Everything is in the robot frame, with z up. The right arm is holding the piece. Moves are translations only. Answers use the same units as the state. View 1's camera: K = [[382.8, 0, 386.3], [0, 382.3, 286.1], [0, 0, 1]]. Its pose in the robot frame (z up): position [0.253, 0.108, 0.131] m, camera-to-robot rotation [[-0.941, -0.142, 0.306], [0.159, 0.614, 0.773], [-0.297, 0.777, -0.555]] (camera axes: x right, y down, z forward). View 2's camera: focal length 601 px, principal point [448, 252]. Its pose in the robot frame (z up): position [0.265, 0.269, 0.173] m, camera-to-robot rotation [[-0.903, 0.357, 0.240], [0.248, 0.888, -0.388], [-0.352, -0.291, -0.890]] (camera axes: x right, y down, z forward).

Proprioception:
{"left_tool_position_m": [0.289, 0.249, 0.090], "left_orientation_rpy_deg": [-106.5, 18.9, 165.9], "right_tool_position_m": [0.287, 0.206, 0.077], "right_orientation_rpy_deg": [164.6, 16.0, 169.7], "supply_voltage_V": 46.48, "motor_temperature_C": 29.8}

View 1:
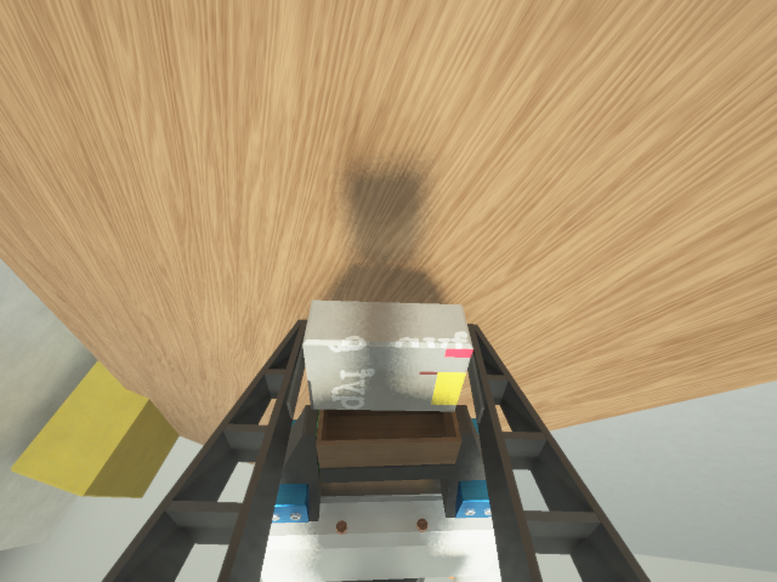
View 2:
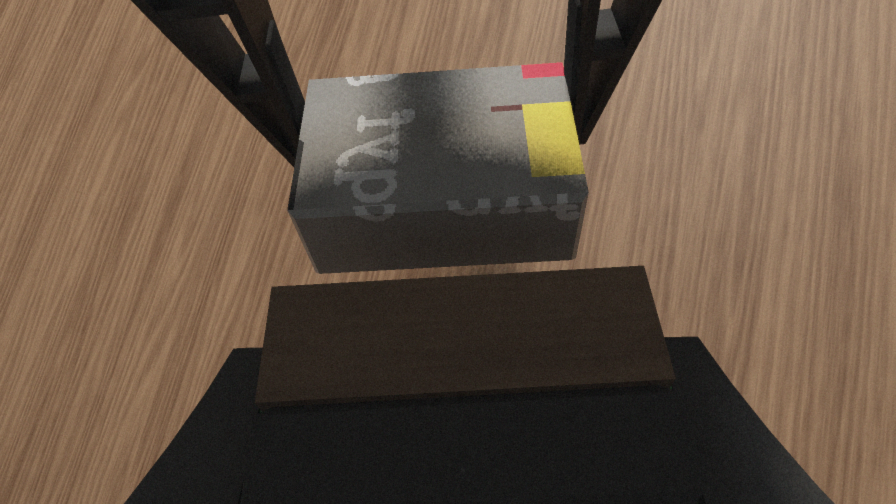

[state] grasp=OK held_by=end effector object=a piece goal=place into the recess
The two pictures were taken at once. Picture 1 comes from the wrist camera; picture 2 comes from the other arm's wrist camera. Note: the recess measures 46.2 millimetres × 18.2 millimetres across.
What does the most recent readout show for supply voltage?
46.48 V
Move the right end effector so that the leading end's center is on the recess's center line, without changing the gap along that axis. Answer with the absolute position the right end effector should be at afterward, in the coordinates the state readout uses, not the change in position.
[0.285, 0.206, 0.077]
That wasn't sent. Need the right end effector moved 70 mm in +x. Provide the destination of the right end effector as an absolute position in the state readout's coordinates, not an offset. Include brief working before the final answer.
Now at [0.287, 0.206, 0.077]
Move by [0.070, 0.000, 0.000]
x: 0.287 + 0.070 = 0.357
y: 0.206 + 0.000 = 0.206
z: 0.077 + 0.000 = 0.077
=> [0.357, 0.206, 0.077]
